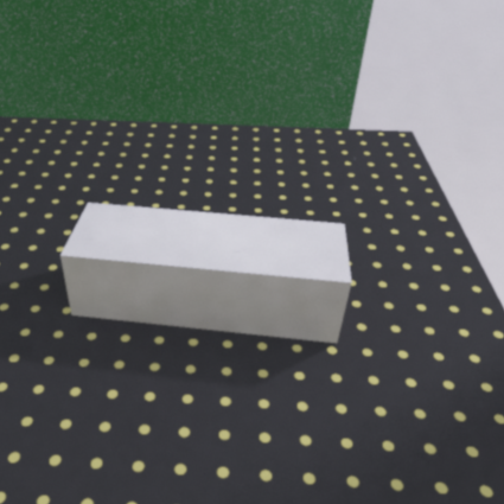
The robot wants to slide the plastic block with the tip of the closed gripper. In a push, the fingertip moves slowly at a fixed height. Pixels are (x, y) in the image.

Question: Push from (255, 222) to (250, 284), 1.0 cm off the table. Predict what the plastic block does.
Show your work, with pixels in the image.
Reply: In the image, it goes mostly down.
The center of mass is at (207, 269). Projected to the push's height, it's at (206, 284).
The push's line passes right of the center of mass.
Pushing down, right of the center of mass, turns it clockwise.
Answer: It slides, and turns clockwise by about 25° (seen from above).
